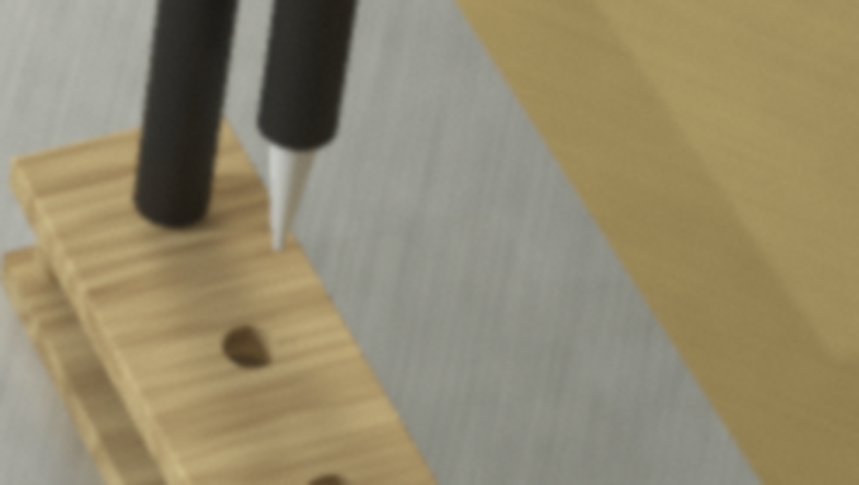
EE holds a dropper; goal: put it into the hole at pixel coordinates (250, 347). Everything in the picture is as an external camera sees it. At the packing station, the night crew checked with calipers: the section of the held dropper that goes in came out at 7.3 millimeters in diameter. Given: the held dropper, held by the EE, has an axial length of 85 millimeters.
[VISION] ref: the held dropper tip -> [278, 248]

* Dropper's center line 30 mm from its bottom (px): [304, 73]
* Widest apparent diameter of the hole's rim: 57 px
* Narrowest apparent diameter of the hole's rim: 42 px
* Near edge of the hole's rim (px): [246, 368]
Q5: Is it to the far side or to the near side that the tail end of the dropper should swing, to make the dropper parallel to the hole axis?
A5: Near side
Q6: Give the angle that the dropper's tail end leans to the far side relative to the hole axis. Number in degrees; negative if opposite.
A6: 8
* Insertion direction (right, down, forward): [-0.03, 0.60, 0.80]
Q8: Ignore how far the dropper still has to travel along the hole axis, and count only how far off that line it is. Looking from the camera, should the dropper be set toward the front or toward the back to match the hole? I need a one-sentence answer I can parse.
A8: It should be set toward the front.
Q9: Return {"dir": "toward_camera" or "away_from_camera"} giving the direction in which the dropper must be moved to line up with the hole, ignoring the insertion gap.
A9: {"dir": "toward_camera"}
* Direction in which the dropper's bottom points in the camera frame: [-0.05, 0.70, 0.71]
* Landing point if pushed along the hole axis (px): [270, 296]
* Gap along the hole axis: 9.8 mm
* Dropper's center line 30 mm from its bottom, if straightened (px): [304, 93]
